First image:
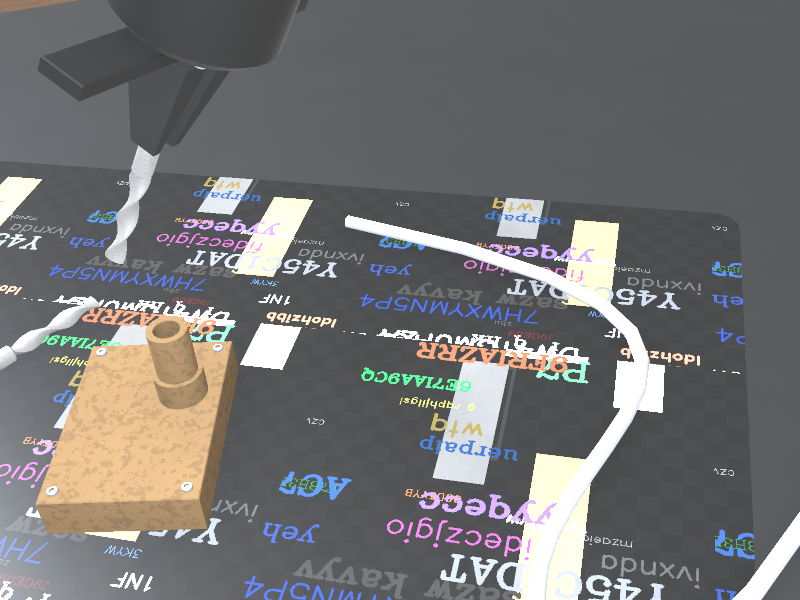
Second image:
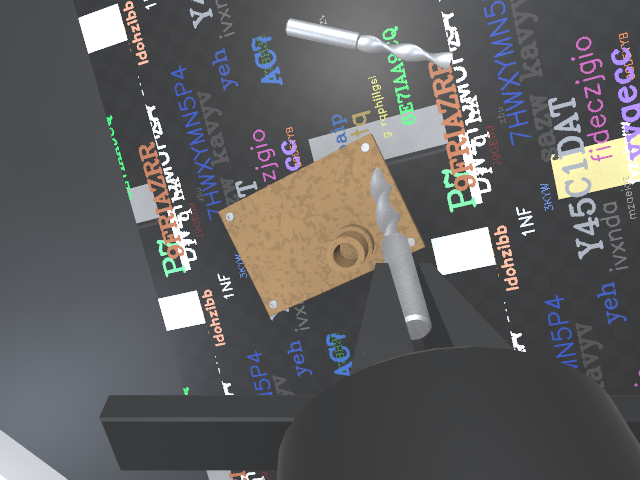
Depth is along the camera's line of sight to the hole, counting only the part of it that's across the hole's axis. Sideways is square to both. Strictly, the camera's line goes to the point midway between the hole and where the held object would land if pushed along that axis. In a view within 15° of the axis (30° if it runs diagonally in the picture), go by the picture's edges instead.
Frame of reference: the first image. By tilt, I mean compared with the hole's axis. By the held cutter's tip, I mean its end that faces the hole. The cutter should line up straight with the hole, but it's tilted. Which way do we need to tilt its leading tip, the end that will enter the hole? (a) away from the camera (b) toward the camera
b

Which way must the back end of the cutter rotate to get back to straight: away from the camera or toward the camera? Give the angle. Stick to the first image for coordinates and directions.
Away from the camera, 13°

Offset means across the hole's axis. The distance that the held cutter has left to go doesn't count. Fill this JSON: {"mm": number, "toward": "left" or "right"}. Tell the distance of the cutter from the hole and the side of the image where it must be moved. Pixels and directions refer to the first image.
{"mm": 13, "toward": "right"}

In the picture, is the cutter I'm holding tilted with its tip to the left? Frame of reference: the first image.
Yes

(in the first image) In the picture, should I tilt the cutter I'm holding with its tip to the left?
No

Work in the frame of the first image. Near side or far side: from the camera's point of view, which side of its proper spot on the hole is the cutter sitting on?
Far side

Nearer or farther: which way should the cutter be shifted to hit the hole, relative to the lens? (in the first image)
Nearer
